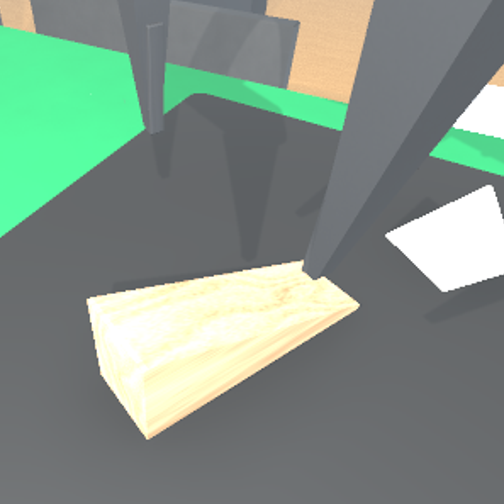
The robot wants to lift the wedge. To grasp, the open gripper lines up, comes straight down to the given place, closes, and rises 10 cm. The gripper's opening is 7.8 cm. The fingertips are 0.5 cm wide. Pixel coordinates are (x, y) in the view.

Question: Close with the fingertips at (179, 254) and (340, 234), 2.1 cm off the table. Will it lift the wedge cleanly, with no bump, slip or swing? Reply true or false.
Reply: false
